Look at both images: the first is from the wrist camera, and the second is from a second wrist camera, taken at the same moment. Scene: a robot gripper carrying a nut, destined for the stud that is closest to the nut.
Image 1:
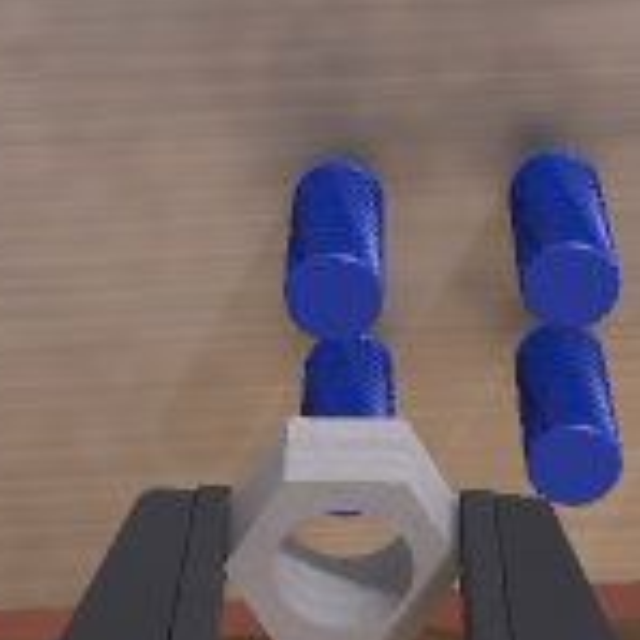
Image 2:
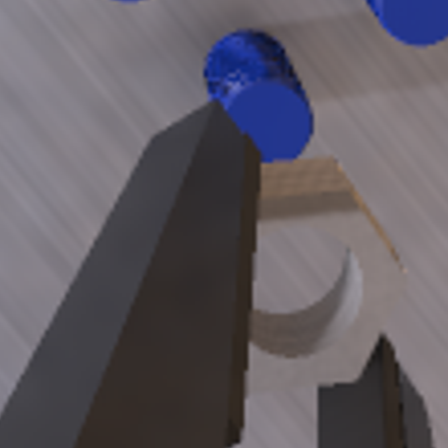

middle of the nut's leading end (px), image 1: (345, 500)
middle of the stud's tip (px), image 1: (333, 299)
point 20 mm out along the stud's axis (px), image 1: (326, 453)
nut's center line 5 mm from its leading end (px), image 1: (344, 550)
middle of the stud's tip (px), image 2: (266, 126)
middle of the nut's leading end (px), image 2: (283, 251)
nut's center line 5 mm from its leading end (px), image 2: (292, 280)
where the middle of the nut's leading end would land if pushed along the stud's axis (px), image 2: (242, 123)
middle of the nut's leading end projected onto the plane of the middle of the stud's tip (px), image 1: (351, 282)
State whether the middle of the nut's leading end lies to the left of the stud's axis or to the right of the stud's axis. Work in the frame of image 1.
right
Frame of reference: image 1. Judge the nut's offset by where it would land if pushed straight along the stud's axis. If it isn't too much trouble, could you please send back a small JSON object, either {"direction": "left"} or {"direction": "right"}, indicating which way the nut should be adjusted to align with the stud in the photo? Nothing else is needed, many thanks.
{"direction": "left"}
